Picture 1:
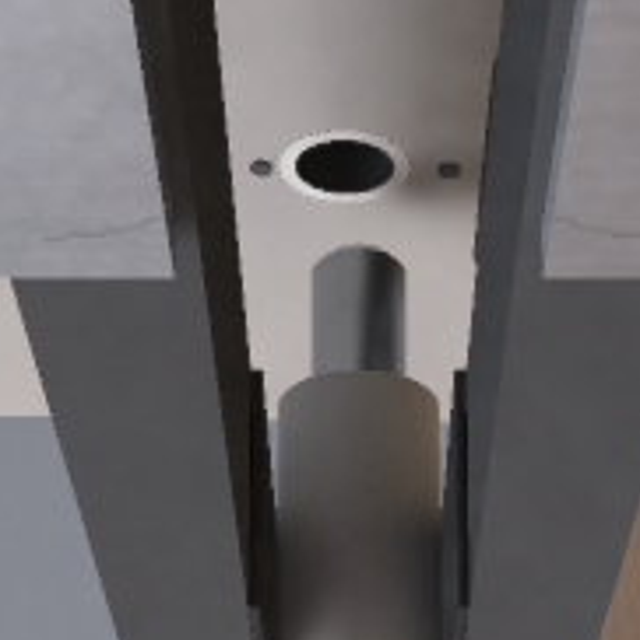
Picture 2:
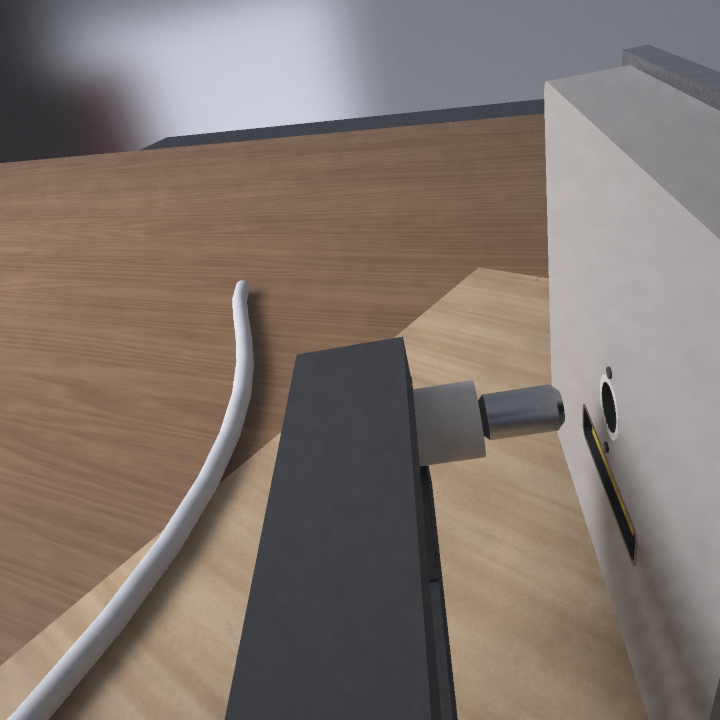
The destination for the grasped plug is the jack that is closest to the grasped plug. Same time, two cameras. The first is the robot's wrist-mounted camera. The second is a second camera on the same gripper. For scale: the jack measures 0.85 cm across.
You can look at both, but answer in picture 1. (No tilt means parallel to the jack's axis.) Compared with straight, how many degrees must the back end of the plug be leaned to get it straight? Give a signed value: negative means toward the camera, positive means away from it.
+2°
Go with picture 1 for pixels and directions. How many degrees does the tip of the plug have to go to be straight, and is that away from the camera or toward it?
2°, toward the camera
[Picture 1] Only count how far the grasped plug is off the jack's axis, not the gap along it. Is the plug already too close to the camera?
No
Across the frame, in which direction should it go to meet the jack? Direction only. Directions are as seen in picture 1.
left
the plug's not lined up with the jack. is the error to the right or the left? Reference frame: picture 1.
to the right
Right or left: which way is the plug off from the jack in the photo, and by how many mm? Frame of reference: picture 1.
Right, 1.3 mm
